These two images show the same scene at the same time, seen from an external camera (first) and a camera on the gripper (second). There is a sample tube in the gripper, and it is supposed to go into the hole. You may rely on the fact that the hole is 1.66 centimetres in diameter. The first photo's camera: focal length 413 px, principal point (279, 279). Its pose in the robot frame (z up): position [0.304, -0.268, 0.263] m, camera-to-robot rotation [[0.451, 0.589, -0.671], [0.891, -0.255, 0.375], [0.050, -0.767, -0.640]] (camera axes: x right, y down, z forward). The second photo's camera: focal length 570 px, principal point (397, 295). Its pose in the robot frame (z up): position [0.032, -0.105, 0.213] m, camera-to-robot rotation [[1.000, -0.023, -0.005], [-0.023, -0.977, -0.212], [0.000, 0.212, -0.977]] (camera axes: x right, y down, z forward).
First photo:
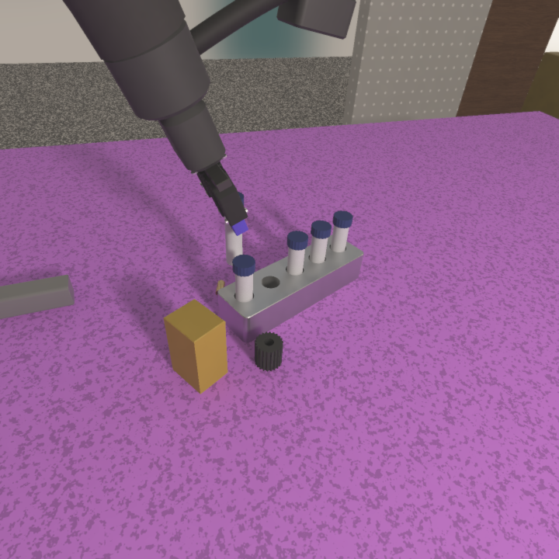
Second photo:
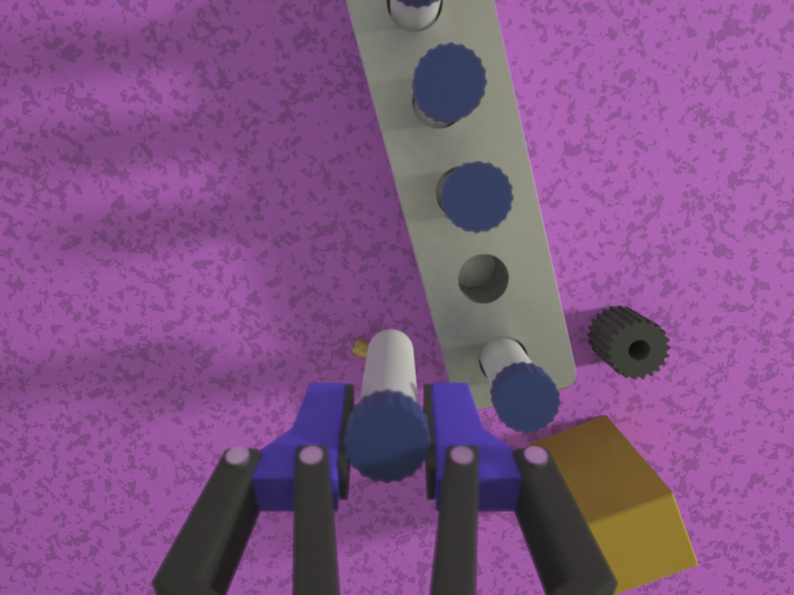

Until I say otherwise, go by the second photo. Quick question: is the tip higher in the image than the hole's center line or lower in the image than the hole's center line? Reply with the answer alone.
lower
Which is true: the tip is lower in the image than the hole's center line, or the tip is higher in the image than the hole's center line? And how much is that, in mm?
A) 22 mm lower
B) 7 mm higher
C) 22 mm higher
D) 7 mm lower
A
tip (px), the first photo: (234, 261)
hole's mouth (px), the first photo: (270, 282)
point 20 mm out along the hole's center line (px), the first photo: (271, 263)
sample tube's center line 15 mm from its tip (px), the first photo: (234, 247)
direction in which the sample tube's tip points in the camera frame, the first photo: [-0.05, 0.77, 0.64]
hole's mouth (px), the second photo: (483, 279)
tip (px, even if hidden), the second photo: (390, 350)
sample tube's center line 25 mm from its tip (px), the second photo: (389, 377)
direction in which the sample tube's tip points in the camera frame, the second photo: [0.00, -0.21, 0.98]
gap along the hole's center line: 7 mm
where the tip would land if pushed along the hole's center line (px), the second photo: (390, 343)
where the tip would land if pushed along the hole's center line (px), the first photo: (234, 267)
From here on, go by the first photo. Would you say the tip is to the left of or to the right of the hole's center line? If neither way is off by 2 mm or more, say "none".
left
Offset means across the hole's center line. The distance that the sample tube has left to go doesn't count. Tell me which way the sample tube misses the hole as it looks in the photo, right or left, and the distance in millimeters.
Left, 32 millimeters
